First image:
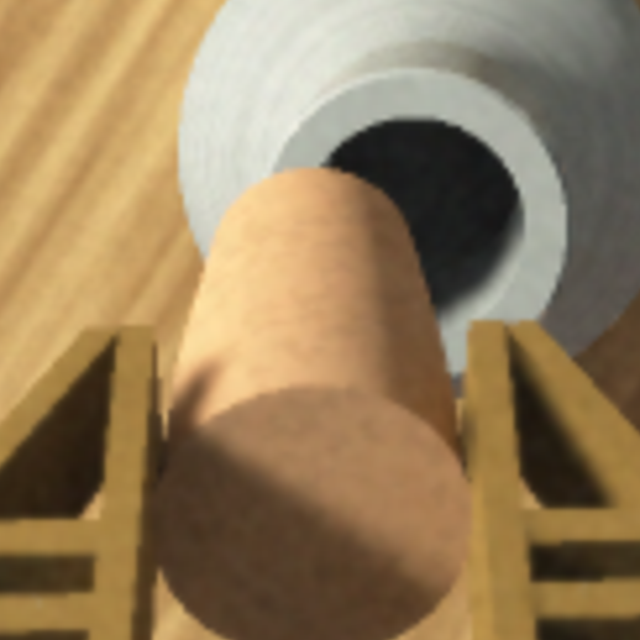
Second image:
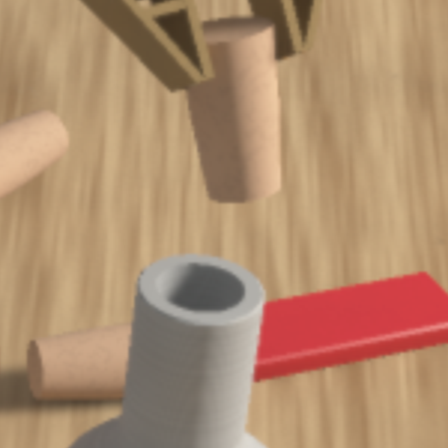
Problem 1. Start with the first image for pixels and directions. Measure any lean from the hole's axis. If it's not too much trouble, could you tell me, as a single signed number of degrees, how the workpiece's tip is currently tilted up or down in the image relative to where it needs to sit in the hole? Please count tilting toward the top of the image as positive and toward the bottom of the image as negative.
+18°
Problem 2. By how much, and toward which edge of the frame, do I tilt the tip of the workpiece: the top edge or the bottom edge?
18° toward the bottom edge
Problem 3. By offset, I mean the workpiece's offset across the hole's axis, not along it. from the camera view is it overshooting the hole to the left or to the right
to the left
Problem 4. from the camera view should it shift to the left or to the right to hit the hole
to the right
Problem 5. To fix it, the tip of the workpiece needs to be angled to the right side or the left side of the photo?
It needs to be angled to the right side.
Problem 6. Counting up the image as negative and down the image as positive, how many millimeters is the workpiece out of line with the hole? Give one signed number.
-1 mm
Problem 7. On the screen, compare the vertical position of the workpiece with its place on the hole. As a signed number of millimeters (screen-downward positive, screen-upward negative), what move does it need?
+1 mm
